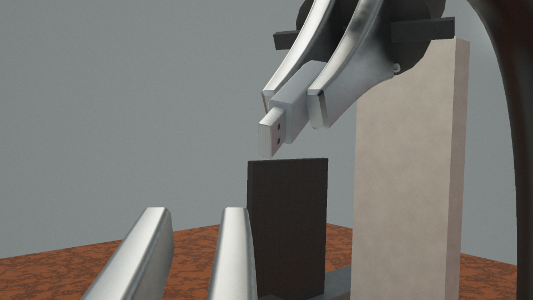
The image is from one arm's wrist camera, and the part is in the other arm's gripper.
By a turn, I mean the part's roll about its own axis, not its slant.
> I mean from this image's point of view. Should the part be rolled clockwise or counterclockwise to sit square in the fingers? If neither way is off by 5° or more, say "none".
counterclockwise
